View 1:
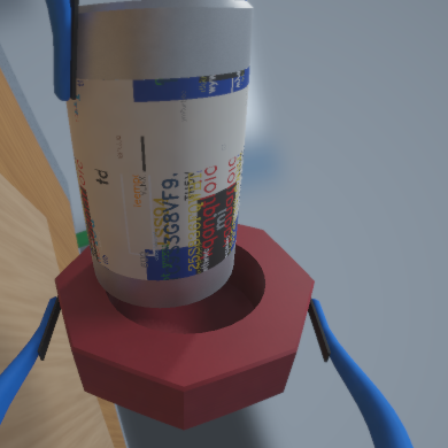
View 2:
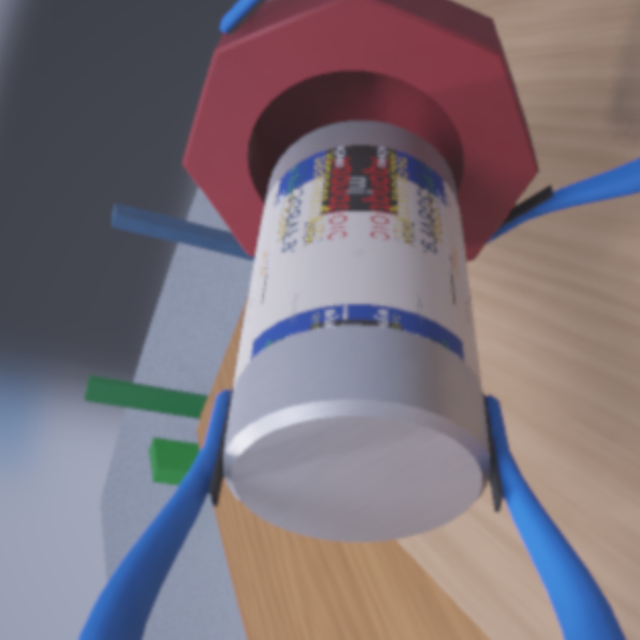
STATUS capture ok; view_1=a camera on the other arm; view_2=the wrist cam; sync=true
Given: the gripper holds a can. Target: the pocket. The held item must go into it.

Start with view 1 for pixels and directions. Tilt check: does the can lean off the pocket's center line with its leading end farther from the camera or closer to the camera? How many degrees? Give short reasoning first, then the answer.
Leading end at [163, 262]
50 mm back along its center line: [158, 146]
If it were straight, that would be at [161, 144]
The difference has a component of 1.9 px closer to the camera
At about 0.97 px/mm, that's 1.9 / 0.97 = 2.0 mm
Its rear end leans asin(2.0 / 50) = 2° that way, so its leading end points farther from the camera
Answer: 2° farther

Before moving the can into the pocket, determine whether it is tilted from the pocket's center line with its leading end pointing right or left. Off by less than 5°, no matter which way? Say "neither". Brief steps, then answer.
Leading end at [163, 262]
50 mm back along its center line: [158, 146]
If it were straight, that would be at [161, 144]
The difference has a component of 2.1 px left
At about 3.0 px/mm, that's 2.1 / 3.0 = 0.7 mm
Its rear end leans asin(0.7 / 50) = 1° that way, so its leading end points right
Answer: neither

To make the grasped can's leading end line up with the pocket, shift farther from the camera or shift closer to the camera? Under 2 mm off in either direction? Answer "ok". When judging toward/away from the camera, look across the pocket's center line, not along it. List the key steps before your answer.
View 1: leading end at [163, 262], pocket at [185, 274]
View 2: leading end at [362, 197], pocket at [355, 166]
Let g be the gap along the axis, d the offset away from view 1's camera, and s the offset to the right in view 1
s ≈ -8.5 mm
In view 1 it looks 5.1 mm out along the axis: 0.79 g + 0.62 d + 0.02 s = 5.1
In view 2 it looks 3.2 mm across the axis (right is positive): -0.61 d - 0.8 s = 3.2
Solving: g = 2.0 mm, d = 5.9 mm
Answer: Closer

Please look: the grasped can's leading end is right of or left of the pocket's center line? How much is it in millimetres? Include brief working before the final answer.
Leading end at [163, 262], pocket at [185, 274]
Gap along the axis ≈ 2.1 mm
Pushed straight in, it lands at [164, 266]
Its miss has a component of 21.0 px left
Scale that way ≈ 2.49 px/mm
Offset = 21.0 / 2.49 = 8.4 mm
Answer: 8.4 mm left
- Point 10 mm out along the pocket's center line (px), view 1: [185, 254]
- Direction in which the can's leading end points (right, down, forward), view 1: [-0.01, 0.70, 0.72]
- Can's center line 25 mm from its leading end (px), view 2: [361, 251]
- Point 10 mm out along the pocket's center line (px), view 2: [352, 186]
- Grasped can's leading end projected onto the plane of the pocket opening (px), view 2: [362, 193]
